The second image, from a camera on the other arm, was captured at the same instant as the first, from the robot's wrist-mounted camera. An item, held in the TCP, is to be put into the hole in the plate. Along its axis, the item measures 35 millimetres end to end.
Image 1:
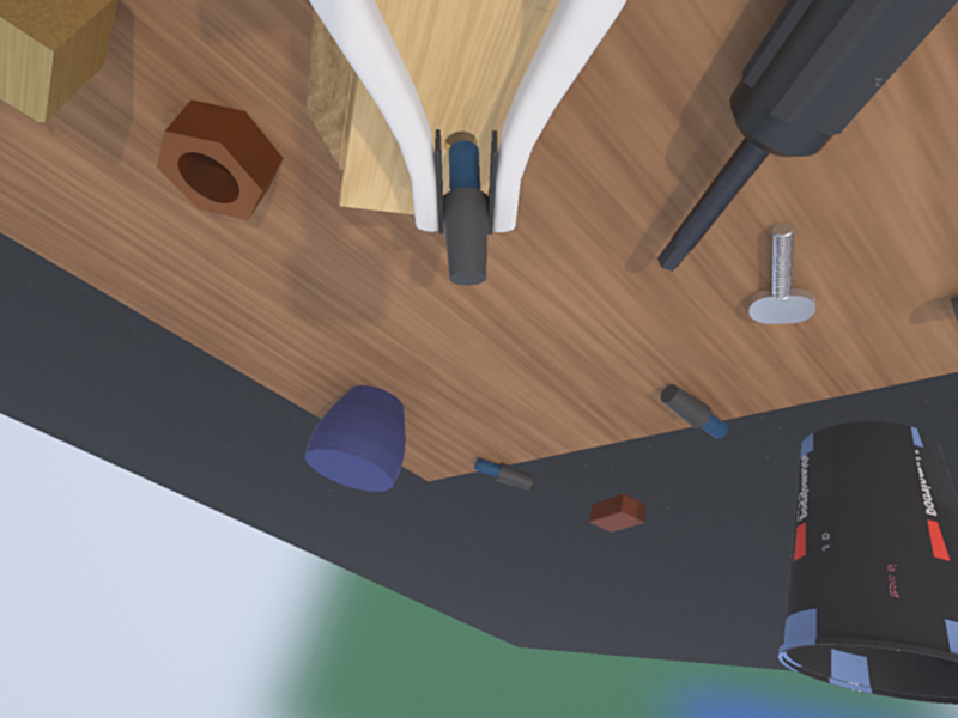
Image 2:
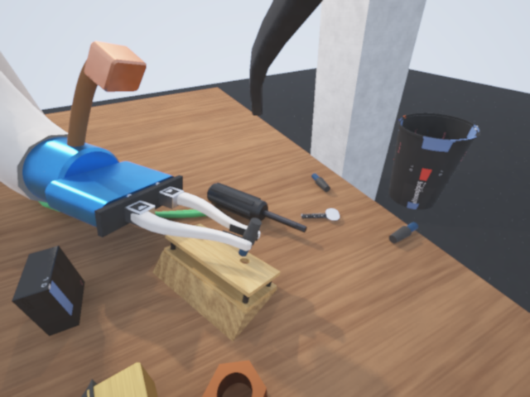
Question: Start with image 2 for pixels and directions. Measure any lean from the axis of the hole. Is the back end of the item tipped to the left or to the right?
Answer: right
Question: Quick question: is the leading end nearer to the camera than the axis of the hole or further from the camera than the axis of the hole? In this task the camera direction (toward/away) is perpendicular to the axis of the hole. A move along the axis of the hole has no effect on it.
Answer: further
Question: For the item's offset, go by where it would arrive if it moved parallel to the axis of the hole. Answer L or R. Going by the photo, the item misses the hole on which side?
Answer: L
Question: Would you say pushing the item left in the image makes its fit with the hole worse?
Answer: Yes
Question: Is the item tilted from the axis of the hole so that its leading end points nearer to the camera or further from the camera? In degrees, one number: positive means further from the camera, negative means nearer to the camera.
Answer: 8
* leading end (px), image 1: (463, 149)
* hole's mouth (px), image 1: (460, 144)
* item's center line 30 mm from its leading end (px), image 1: (467, 259)
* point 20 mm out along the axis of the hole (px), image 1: (468, 203)
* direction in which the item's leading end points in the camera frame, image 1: [-0.04, -0.96, 0.26]
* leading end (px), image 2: (242, 253)
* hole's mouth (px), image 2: (244, 260)
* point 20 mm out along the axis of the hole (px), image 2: (248, 240)
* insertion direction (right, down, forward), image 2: [-0.19, 0.92, 0.33]
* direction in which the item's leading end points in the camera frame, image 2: [-0.35, 0.82, 0.45]
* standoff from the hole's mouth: 5.5 mm
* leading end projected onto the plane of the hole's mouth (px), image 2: (241, 259)
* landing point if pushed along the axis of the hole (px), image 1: (461, 133)
